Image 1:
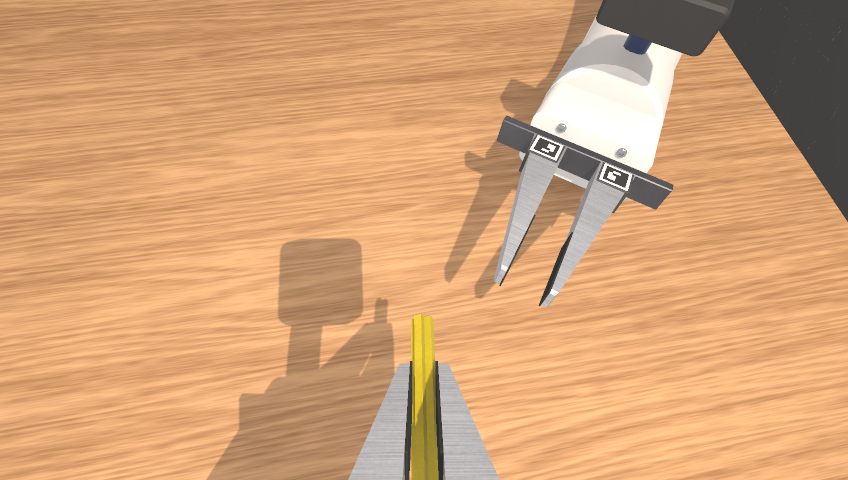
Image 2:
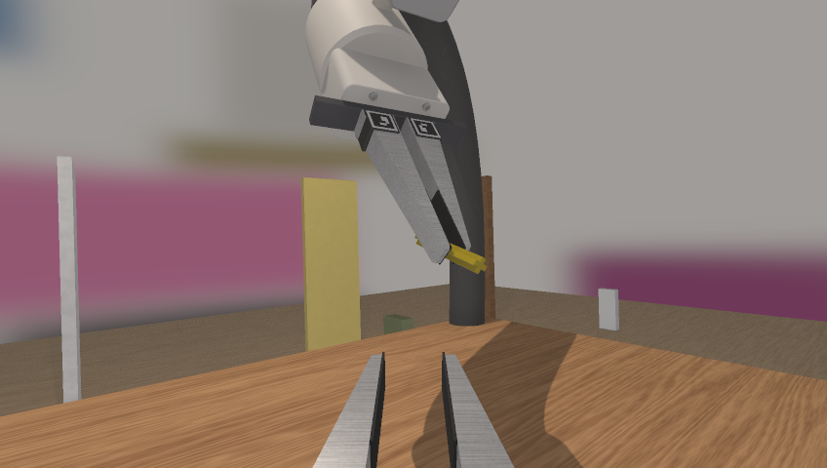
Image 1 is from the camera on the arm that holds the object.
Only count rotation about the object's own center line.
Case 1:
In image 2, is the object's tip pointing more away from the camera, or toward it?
toward

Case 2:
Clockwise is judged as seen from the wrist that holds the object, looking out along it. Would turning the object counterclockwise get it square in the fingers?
no

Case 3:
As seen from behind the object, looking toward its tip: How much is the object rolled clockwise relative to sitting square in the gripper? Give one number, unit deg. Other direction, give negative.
-24.5

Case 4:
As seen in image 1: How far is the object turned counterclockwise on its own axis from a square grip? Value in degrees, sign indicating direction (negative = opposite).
24.5
